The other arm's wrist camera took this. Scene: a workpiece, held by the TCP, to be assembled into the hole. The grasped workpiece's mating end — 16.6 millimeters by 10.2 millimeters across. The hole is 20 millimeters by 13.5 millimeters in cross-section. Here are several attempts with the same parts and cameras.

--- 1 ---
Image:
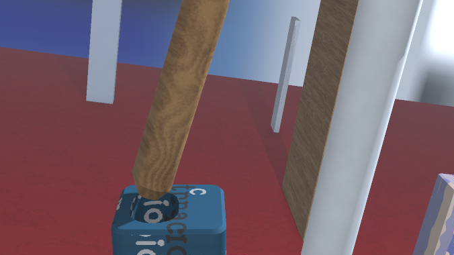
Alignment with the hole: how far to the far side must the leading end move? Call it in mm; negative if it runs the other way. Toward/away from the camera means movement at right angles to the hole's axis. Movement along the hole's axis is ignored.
-5
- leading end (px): (147, 192)
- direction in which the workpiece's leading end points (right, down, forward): [-0.31, 0.91, 0.27]

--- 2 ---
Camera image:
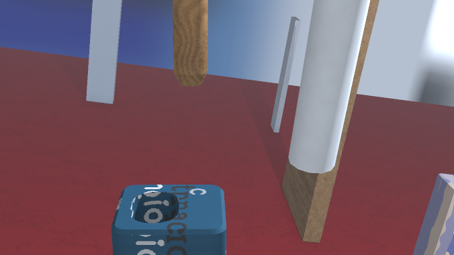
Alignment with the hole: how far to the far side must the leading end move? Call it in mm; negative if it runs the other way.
-31
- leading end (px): (191, 83)
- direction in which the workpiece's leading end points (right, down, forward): [-0.01, 0.95, 0.32]

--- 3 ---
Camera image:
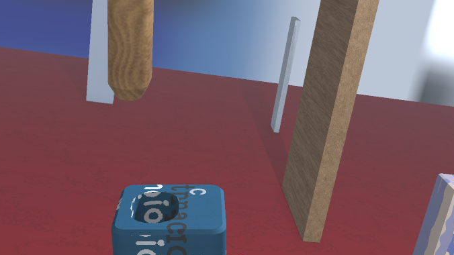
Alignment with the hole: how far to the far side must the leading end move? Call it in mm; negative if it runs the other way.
0
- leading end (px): (130, 94)
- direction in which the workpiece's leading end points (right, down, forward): [-0.08, 0.90, 0.44]

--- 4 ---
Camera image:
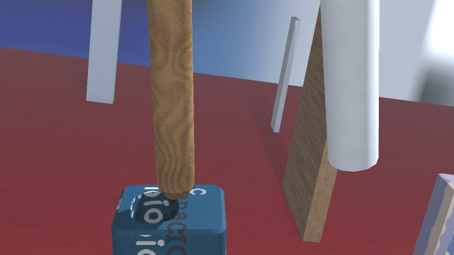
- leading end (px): (176, 190)
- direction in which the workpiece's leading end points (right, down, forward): [-0.01, 0.87, 0.49]

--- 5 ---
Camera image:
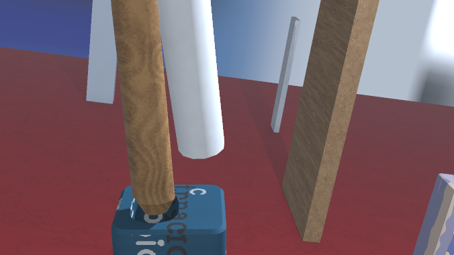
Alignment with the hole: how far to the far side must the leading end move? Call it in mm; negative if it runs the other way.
+5
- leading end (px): (154, 209)
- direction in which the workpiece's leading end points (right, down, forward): [0.06, 0.96, 0.28]

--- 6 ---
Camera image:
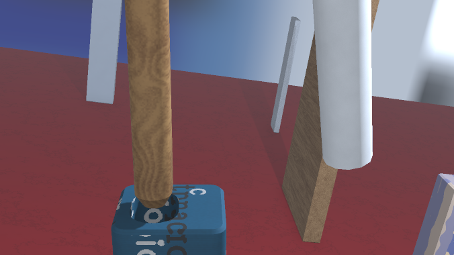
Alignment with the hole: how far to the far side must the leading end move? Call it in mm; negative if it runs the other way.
0
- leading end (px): (154, 200)
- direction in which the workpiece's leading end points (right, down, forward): [-0.01, 0.92, 0.40]
